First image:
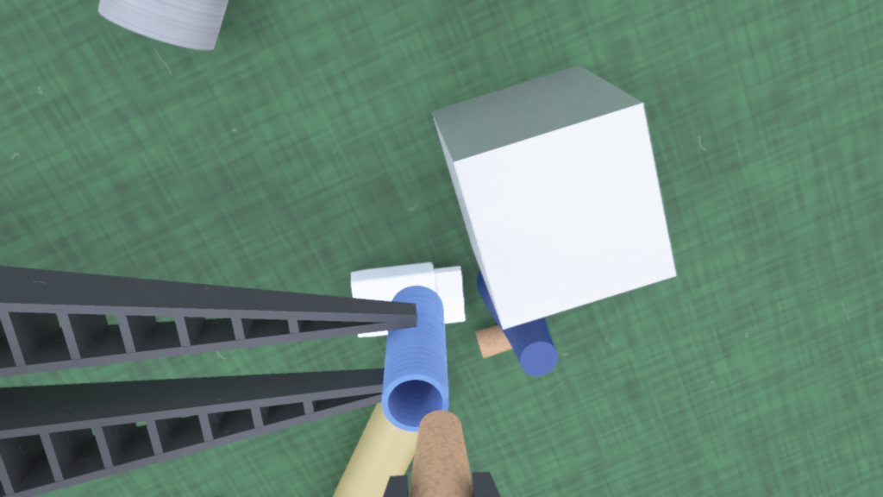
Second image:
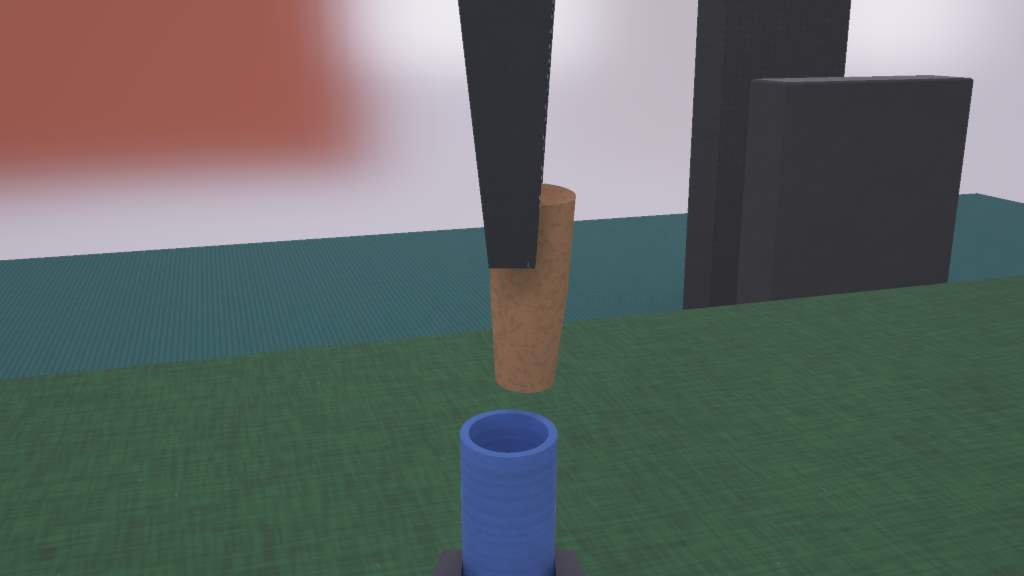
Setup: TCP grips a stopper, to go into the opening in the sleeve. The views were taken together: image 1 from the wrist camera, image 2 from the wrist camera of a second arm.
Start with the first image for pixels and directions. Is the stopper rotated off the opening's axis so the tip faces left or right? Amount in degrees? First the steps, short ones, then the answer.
Tip at (440, 427)
20 mm back along its center line: (441, 494)
If it were straight, that would be at (442, 491)
The difference has a component of 1.4 px left
At about 5.44 px/mm, that's 1.4 / 5.44 = 0.3 mm
Its tail end leans asin(0.3 / 20) = 1° that way, so its tip points right
Final answer: Right, 1°

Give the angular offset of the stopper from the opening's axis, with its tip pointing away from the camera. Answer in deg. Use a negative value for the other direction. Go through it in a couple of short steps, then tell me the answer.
Tip at (440, 427)
20 mm back along its center line: (441, 494)
If it were straight, that would be at (442, 491)
The difference has a component of 3.3 px away from the camera
At about 4.43 px/mm, that's 3.3 / 4.43 = 0.7 mm
Its tail end leans asin(0.7 / 20) = 2° that way, so its tip points towards the camera
Final answer: -2

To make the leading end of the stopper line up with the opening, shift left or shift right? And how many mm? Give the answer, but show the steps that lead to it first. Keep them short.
Tip at (440, 427), opening at (415, 403)
Gap along the axis ≈ 6.2 mm
Pushed straight in, it lands at (439, 411)
Its miss has a component of 24.3 px right
Scale that way ≈ 4.69 px/mm
Offset = 24.3 / 4.69 = 5.2 mm
Final answer: Left, 5.2 mm

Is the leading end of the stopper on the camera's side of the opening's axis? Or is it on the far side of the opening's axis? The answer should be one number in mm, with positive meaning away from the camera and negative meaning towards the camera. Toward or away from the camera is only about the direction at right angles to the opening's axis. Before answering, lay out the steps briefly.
The first image: tip at (440, 427), opening at (415, 403)
The second image: tip at (524, 379), opening at (508, 432)
Let g be the gap along the axis, d the offset away from the first image's camera, and s the offset to the right in the first image
s ≈ 5.2 mm
In the first image it looks 4.9 mm out along the axis: 0.54 g + 0.84 d - 0.02 s = 4.9
In the second image it looks 7.8 mm out along the axis: 0.87 g - 0.04 d + 0.49 s = 7.8
Solving: g = 6.1 mm, d = 2.0 mm
Final answer: 2.0
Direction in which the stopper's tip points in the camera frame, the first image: [-0.01, -0.41, 0.91]
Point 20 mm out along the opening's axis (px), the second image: (508, 305)
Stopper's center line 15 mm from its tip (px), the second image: (529, 285)
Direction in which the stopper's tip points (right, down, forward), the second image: [-0.04, 0.93, 0.36]
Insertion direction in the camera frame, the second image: [0.00, 0.94, 0.35]
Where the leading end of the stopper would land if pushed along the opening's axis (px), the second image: (524, 416)

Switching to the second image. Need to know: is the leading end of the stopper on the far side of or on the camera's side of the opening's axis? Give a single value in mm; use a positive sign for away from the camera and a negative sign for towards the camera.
5.0

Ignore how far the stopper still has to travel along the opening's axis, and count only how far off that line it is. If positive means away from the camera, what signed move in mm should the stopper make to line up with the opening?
-5.0 mm
